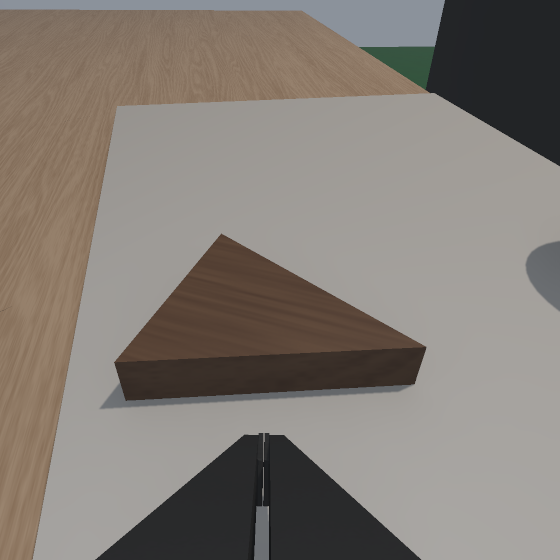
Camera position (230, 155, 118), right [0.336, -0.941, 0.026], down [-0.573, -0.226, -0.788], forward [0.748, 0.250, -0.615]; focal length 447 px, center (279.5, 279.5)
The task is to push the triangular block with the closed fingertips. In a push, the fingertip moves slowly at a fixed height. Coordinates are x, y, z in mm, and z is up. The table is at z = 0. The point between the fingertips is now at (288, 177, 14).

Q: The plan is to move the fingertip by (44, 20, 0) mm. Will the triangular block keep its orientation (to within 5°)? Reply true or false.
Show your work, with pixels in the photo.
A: The push goes from (263, 453) to (256, 322).
In the photo, it goes mostly up.
The center of mass is at (253, 324). Projected to the push's height, it's at (253, 313).
The push's line passes through the center of mass.
Pushing up, through the center of mass, slides it with almost no turn.
Answer: true

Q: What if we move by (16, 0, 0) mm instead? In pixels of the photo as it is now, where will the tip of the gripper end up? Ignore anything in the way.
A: (284, 404)

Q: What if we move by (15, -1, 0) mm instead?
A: (286, 407)

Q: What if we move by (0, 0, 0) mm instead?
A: (263, 454)
